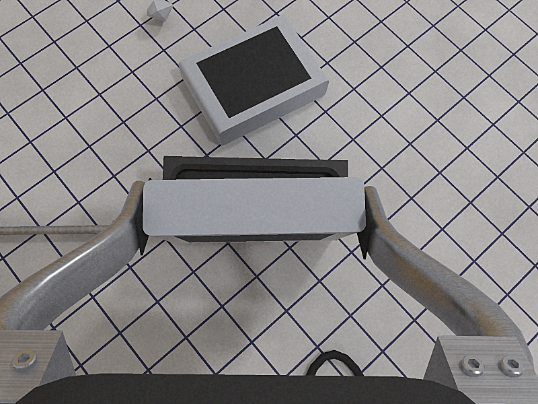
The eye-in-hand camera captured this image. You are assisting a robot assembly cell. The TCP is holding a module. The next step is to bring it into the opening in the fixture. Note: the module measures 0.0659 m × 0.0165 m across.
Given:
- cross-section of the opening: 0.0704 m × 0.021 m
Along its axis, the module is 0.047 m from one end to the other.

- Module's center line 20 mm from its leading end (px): (254, 215)
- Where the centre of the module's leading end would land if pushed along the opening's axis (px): (254, 224)
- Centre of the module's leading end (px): (254, 220)
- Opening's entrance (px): (255, 193)
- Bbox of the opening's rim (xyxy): [173, 168, 336, 218]

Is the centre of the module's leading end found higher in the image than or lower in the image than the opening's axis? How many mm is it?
13.6 mm lower

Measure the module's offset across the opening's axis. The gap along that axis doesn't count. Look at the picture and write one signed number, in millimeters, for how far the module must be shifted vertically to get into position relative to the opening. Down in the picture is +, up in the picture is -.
-13.6 mm
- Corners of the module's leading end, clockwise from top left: (170, 201), (337, 198), (338, 240), (170, 243)
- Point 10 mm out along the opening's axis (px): (255, 189)

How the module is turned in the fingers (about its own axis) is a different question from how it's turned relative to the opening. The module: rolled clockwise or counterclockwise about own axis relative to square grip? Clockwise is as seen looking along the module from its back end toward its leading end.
Counterclockwise

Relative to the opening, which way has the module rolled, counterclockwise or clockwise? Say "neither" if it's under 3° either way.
neither
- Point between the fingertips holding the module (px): (255, 198)
